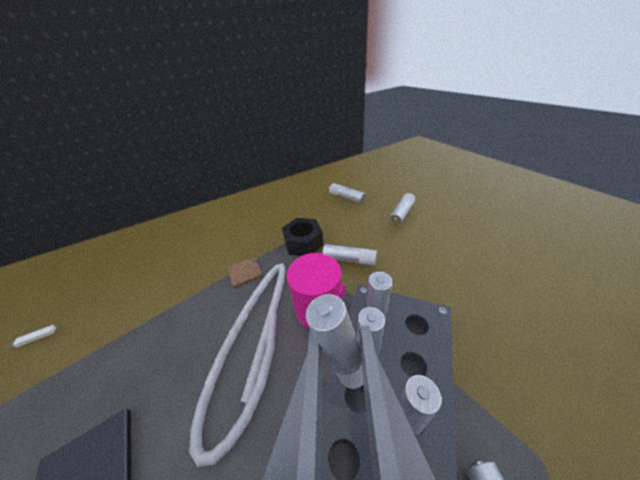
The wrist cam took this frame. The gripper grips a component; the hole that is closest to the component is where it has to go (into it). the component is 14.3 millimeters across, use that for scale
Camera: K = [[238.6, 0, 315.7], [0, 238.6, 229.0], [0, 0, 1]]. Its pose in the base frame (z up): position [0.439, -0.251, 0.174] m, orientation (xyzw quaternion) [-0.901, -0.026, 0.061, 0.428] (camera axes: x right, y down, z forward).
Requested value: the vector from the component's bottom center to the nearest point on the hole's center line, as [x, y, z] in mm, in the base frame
[3.0, 0.3, 0.0]
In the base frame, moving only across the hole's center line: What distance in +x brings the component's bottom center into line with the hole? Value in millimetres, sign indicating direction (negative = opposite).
3.0
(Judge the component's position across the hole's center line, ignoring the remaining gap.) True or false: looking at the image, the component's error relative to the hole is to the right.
False
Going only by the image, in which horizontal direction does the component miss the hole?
Leftward
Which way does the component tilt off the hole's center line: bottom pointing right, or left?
Right
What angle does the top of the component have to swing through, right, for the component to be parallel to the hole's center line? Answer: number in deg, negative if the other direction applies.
12
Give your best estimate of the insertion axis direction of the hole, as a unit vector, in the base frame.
[0.00, 0.00, -1.00]
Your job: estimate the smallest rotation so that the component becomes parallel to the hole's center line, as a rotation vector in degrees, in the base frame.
[1, 12, 0]
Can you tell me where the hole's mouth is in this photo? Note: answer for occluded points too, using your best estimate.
(357, 396)
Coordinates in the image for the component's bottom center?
(352, 371)
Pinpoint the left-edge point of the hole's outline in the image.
(344, 394)
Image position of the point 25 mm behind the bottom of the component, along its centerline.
(341, 345)
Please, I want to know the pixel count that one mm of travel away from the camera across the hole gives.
2.1
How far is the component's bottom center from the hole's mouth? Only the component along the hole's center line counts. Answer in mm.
34.9 mm
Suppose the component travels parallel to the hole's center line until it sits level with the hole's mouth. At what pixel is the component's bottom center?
(352, 396)
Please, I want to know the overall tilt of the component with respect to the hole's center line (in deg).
12
